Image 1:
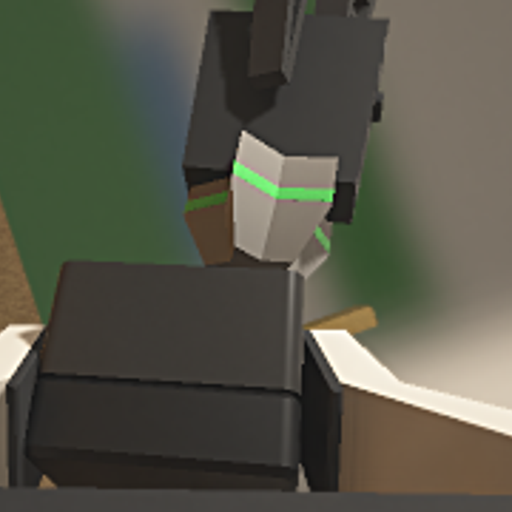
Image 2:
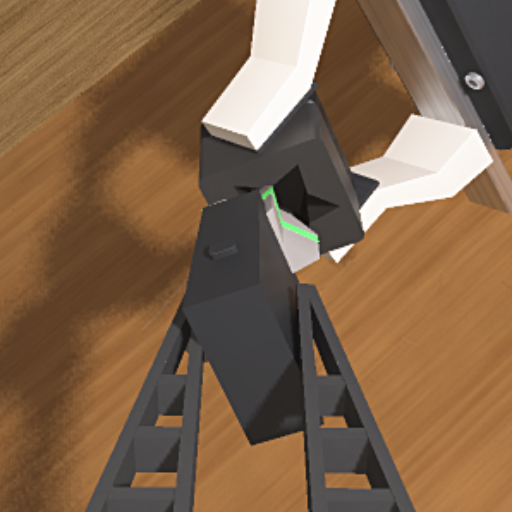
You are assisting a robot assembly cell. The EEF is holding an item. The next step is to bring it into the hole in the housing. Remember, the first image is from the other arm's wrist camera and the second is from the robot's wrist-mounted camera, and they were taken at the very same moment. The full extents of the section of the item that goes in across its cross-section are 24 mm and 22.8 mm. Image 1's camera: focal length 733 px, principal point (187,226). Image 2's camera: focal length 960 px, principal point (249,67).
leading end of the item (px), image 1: (253,271)
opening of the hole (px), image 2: (283,210)
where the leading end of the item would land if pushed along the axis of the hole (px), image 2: (253,188)
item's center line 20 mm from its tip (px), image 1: (274,164)
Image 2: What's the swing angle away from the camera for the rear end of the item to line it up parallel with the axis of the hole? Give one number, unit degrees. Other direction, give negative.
+6
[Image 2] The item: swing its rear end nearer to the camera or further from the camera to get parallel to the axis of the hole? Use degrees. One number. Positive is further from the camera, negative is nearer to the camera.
+6
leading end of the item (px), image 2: (255,215)
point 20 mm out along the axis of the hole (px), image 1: (203,197)
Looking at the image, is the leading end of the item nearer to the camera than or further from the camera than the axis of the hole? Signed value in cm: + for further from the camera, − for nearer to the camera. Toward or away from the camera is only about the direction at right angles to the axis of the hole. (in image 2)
-0.66
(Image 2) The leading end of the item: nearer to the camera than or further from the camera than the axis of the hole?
nearer
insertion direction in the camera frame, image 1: [-0.11, 0.84, -0.53]
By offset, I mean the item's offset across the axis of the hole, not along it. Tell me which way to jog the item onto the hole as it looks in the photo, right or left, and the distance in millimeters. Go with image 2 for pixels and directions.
Right, 6.1 millimeters
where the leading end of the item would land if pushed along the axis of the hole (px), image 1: (249,331)
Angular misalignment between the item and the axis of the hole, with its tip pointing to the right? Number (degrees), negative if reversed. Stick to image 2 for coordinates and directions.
+1
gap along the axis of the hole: 0.95 cm
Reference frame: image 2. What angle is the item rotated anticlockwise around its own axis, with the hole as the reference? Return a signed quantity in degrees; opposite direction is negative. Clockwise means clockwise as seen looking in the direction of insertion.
-1
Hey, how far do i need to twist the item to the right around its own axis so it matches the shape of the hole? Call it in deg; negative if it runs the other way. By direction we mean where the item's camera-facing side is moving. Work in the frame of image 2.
-1
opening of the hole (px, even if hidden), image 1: (189,316)
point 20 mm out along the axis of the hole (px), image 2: (288,270)
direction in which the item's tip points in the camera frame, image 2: [0.01, -0.39, 0.92]
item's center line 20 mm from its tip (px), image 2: (255,271)
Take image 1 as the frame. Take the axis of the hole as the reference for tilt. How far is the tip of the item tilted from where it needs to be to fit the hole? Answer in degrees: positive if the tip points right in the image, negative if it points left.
-6°
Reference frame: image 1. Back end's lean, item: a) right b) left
a
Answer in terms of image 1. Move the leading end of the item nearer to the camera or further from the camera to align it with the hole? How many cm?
nearer, 0.28 cm
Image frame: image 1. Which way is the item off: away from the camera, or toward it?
away
